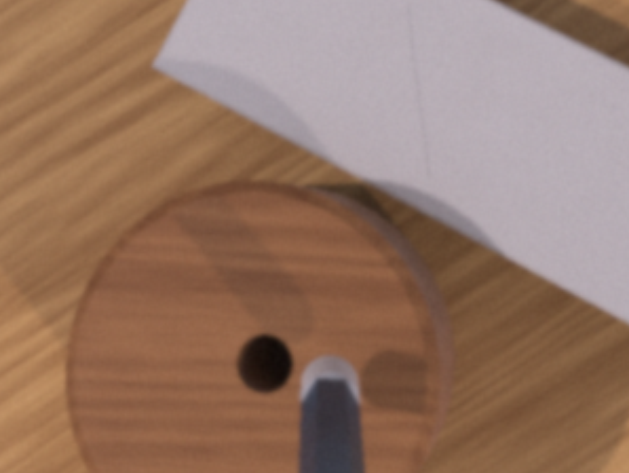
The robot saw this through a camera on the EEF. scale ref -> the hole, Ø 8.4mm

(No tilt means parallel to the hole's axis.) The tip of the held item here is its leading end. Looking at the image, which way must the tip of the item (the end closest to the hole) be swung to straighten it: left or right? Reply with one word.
right
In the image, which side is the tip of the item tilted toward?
Left
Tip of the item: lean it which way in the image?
Right
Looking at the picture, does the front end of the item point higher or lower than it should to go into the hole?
higher
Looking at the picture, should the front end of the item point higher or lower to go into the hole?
lower
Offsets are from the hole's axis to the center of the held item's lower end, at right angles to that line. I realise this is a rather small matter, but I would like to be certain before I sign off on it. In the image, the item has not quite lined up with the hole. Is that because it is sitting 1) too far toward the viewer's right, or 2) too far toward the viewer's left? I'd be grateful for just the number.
1
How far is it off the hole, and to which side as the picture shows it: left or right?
11 mm to the right
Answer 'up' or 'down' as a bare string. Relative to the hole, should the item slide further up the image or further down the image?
up
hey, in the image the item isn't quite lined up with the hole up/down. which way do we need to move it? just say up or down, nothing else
up
